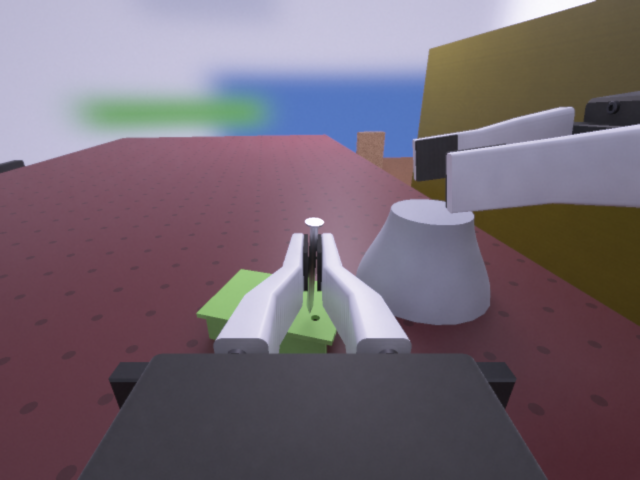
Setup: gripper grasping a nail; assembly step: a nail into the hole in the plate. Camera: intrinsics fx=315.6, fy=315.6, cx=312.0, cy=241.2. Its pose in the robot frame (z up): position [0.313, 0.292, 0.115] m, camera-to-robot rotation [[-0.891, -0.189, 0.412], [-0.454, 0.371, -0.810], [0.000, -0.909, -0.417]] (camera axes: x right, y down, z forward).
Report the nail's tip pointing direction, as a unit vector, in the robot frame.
[0.07, -0.03, -1.00]
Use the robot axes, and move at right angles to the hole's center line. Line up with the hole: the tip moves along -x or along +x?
-x
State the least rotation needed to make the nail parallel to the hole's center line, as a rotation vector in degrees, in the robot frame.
[2, 4, 0]
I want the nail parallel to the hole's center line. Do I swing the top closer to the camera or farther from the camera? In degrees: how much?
farther, 3 deg
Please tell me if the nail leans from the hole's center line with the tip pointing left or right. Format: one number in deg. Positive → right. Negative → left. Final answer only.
-3
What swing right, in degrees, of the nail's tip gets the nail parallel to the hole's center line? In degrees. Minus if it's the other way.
3
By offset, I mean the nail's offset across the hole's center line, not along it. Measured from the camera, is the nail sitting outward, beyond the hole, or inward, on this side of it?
Outward
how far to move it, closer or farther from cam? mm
closer, 1.4 mm
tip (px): (309,313)
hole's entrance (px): (315,317)
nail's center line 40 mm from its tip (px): (313,240)
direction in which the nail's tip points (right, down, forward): [-0.05, 0.88, 0.47]
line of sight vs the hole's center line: 52 deg
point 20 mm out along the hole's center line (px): (315,282)
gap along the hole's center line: 0.16 cm
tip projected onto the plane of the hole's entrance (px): (309,316)
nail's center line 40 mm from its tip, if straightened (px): (309,238)
